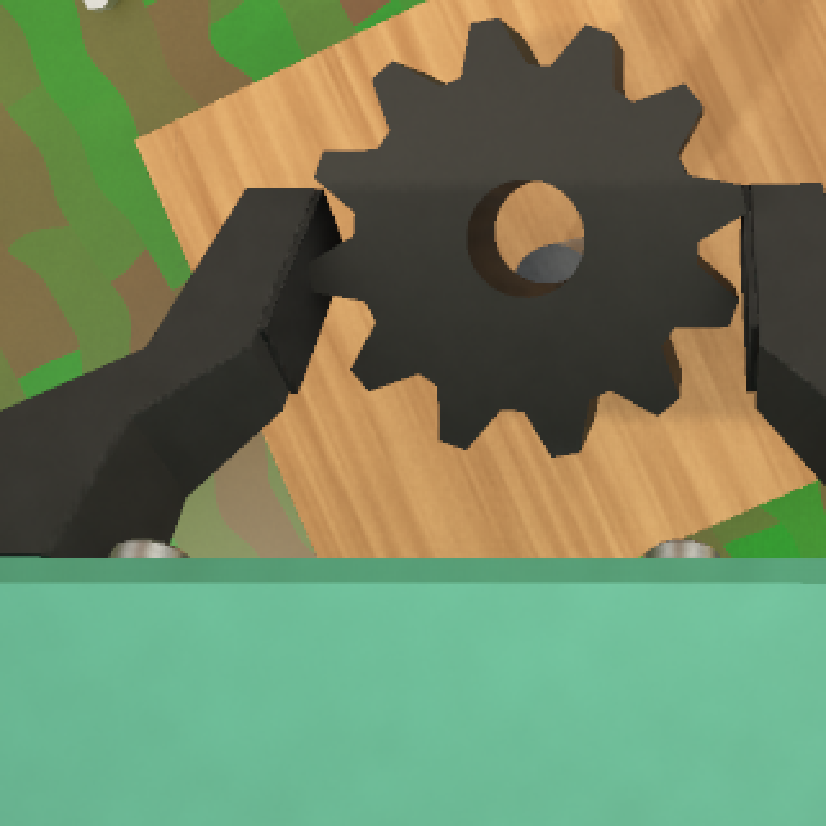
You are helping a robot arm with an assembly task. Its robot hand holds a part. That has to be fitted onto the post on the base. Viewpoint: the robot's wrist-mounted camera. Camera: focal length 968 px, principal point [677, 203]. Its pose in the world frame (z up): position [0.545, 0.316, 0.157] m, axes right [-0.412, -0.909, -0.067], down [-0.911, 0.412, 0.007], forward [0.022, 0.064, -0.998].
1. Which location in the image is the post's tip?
[554, 288]
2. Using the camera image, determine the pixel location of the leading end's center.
[546, 231]
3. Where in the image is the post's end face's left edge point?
[511, 288]
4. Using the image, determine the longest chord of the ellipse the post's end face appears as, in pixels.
87 px
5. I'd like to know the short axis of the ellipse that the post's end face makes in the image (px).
85 px
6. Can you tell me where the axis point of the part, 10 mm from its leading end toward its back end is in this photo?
[531, 236]
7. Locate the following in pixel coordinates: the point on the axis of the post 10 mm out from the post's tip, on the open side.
[538, 296]
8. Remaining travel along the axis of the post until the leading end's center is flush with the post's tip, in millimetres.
Unclear from nearly end-on: probably 5 to 18 mm. A look from the side would settle it.
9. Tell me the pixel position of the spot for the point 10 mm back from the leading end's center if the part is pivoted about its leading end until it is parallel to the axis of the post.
[528, 235]
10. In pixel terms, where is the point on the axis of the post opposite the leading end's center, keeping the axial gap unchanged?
[537, 296]
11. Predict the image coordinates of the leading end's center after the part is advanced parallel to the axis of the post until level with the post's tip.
[563, 228]
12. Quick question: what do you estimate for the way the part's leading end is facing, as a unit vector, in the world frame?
[0.03, 0.03, -1.00]
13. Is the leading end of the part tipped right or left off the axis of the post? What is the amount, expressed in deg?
left, 2 deg
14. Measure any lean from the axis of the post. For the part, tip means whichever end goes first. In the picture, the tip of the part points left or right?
left
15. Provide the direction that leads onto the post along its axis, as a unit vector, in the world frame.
[0.00, 0.00, -1.00]
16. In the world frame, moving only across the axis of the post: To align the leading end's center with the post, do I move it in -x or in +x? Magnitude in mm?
-x, 6.5 mm
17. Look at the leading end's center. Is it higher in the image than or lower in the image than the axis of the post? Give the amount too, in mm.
higher, 7.7 mm
